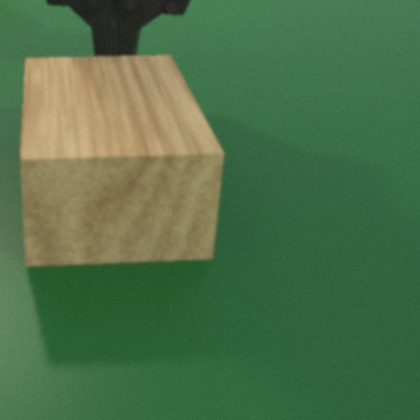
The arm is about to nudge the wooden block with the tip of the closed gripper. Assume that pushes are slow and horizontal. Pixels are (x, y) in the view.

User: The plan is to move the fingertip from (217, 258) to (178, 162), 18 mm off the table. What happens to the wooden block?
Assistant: It slides, and turns counterclockwise by about 10° (seen from above).
